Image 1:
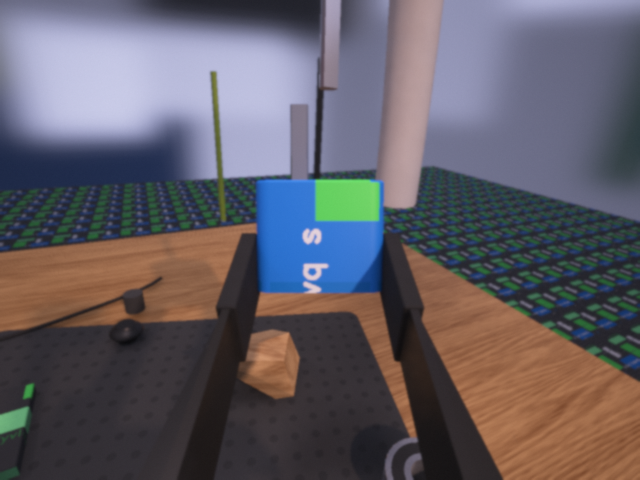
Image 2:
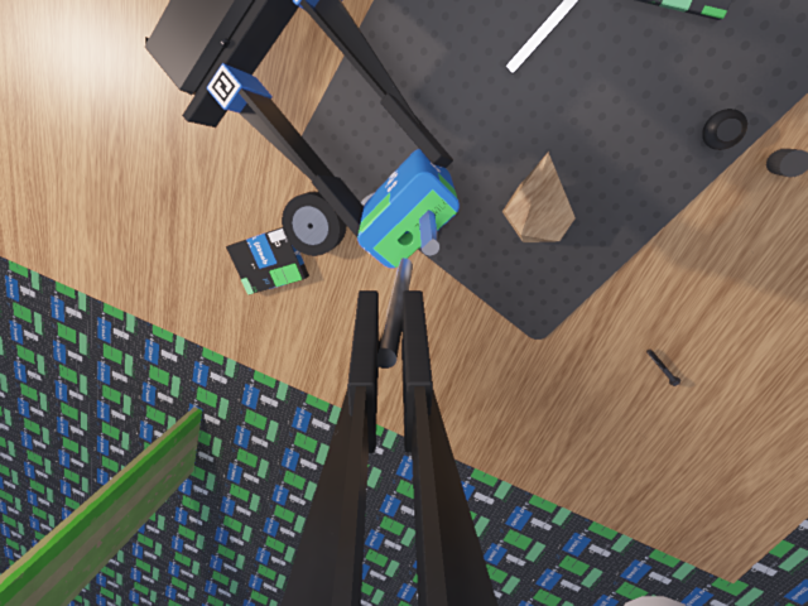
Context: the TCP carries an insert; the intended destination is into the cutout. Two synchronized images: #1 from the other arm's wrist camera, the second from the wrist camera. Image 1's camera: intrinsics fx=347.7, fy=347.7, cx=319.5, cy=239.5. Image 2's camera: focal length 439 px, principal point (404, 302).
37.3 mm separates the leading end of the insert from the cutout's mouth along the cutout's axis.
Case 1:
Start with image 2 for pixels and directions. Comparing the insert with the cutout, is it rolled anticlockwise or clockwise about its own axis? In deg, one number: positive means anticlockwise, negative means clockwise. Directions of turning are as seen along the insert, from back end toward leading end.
26
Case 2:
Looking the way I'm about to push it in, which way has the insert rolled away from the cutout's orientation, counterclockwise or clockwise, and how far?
Counterclockwise, 26°.
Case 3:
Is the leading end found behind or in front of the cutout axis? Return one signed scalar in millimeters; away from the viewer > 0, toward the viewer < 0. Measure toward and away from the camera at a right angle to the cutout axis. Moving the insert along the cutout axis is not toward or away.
-4.7
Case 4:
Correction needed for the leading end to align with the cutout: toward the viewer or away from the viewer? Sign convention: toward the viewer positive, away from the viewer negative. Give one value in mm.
-4.7
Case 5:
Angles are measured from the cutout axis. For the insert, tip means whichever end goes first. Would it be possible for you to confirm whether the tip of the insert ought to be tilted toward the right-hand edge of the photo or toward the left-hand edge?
It ought to be tilted toward the left-hand edge.
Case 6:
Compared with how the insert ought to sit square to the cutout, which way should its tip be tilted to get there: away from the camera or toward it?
Toward it
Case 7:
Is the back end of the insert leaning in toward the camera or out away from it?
toward
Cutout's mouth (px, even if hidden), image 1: (334, 183)
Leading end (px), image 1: (328, 88)
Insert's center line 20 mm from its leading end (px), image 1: (329, 33)
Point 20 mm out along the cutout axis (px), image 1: (334, 134)
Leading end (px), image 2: (403, 266)
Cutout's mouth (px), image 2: (405, 238)
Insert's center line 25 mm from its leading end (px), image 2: (397, 295)
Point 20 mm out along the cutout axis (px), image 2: (405, 257)
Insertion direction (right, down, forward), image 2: [0.00, -0.54, 0.84]
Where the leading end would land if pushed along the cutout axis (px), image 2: (403, 229)
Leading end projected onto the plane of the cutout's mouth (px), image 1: (328, 182)
